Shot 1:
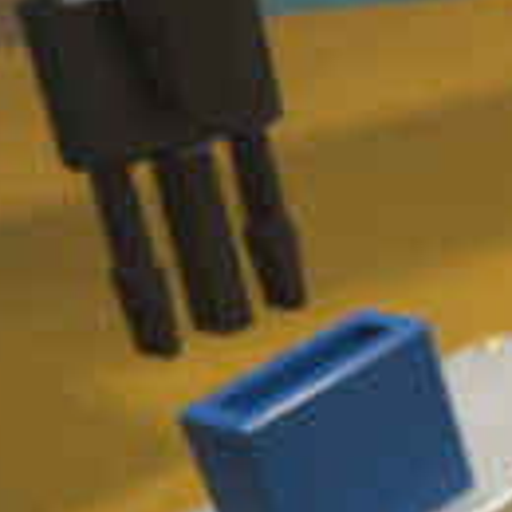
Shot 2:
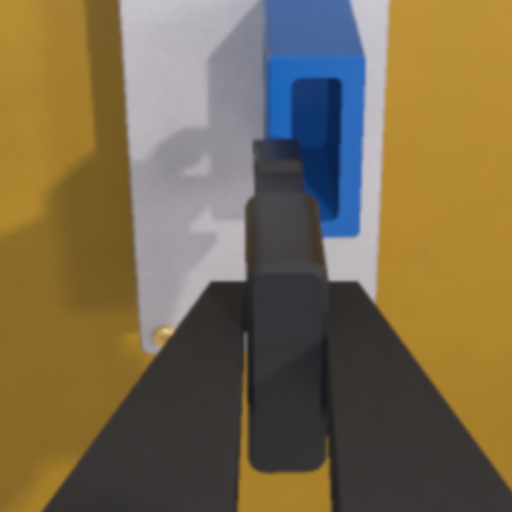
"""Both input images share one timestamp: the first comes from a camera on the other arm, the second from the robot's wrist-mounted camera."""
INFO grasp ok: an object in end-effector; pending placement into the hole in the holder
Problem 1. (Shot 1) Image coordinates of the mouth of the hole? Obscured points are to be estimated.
[304, 365]

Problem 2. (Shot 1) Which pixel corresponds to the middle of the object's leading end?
[225, 329]

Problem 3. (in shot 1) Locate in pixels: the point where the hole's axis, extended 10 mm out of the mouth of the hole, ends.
[282, 302]

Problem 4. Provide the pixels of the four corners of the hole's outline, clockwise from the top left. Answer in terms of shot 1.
[209, 405], [358, 320], [395, 327], [244, 414]

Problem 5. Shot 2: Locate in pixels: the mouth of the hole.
[315, 151]

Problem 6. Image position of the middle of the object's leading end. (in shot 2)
[275, 207]

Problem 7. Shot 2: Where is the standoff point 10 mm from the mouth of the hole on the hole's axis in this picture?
[320, 183]

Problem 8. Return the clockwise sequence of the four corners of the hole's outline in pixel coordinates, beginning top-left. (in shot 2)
[291, 78], [342, 77], [338, 221], [290, 222]

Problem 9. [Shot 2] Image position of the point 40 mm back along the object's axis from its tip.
[285, 342]

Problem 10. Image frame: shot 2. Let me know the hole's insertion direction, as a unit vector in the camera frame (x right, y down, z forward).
[-0.05, -0.41, 0.91]

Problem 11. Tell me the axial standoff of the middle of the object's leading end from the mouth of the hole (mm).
8 mm

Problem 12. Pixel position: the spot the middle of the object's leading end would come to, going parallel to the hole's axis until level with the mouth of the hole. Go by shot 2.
[274, 183]

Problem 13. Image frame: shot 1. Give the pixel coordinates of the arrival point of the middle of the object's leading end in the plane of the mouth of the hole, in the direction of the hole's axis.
[242, 377]

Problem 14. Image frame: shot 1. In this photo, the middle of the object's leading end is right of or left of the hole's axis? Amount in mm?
left, 9 mm

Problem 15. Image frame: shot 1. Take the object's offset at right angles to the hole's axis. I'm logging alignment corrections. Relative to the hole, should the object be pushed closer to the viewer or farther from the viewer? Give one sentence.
It should be pushed closer to the viewer.

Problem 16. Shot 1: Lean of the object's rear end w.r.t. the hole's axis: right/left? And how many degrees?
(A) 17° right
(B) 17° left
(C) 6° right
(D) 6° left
C

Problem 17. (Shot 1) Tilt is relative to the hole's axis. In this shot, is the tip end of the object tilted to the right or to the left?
It's tilted to the left.

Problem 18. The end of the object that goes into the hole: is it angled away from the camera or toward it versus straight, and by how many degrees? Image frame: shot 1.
Toward the camera, 4°

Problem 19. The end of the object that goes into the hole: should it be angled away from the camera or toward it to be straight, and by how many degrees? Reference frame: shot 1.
Away from the camera, 4°

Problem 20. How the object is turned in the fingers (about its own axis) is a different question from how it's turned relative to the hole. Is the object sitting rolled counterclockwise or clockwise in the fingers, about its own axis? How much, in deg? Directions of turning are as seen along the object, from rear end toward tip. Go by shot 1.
0°

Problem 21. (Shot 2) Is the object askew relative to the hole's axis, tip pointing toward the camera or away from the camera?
away

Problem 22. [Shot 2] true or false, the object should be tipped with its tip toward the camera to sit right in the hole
true
